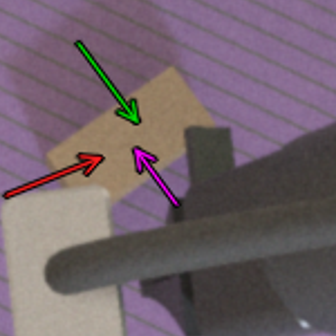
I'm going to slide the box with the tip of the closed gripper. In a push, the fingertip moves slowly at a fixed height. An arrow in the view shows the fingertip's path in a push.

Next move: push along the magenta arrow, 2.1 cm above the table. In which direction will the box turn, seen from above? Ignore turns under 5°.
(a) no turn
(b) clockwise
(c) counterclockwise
a
